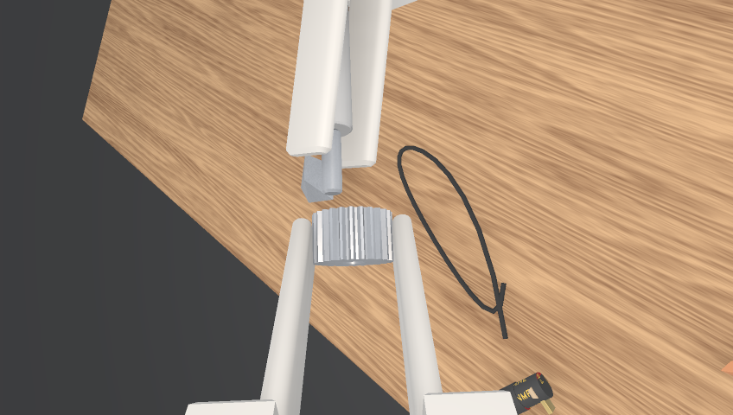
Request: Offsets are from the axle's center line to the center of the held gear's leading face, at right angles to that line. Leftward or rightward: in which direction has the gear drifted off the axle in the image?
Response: Rightward
